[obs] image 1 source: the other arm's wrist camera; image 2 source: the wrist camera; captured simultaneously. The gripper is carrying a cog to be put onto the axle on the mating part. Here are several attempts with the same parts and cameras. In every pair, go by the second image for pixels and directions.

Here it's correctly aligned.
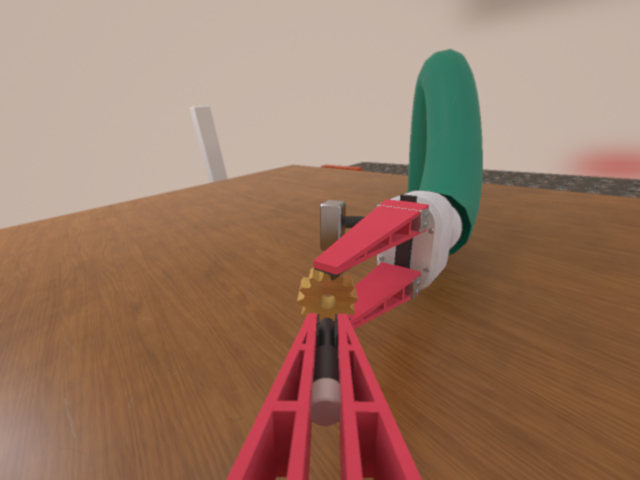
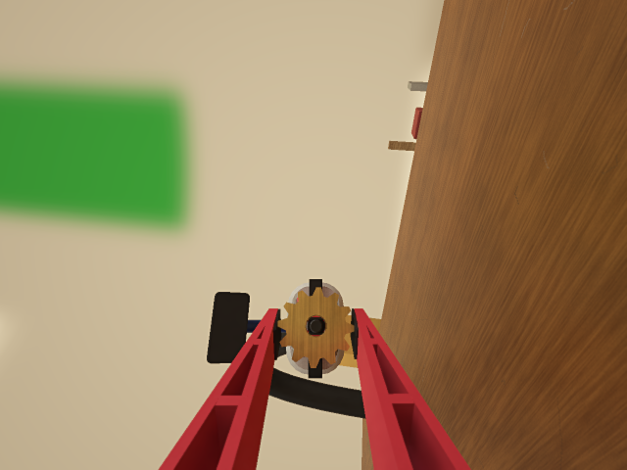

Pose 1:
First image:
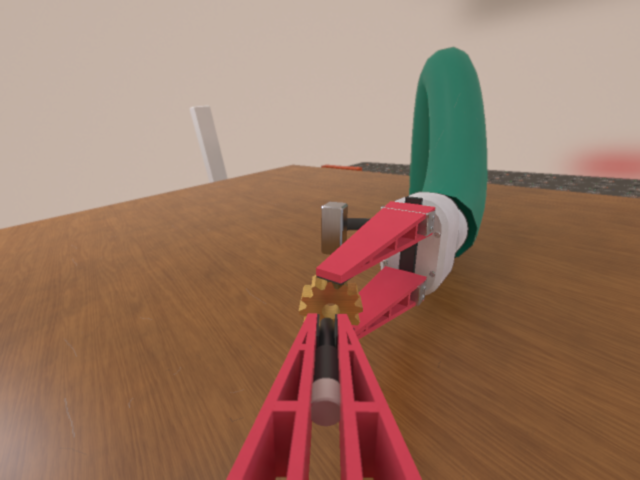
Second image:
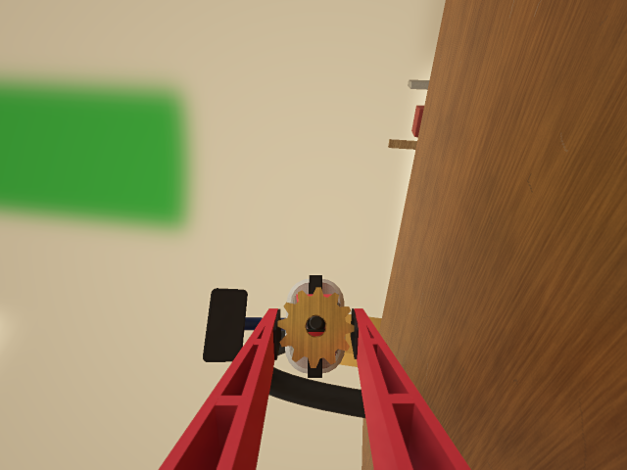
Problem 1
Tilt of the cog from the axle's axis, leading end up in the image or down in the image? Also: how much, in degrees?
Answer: 0°
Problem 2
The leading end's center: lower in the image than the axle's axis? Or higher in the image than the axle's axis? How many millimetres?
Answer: lower, 1.8 mm
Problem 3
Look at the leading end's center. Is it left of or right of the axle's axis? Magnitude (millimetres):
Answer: 0.0 mm
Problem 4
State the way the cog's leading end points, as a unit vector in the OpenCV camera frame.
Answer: [-0.03, 0.31, 0.95]
